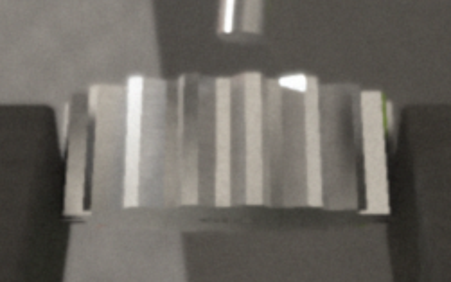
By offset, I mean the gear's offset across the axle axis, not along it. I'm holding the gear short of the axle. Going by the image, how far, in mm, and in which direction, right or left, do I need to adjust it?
1.1 mm, right
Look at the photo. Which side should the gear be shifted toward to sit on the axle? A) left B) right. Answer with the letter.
B
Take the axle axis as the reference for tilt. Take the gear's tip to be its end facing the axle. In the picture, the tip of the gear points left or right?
left
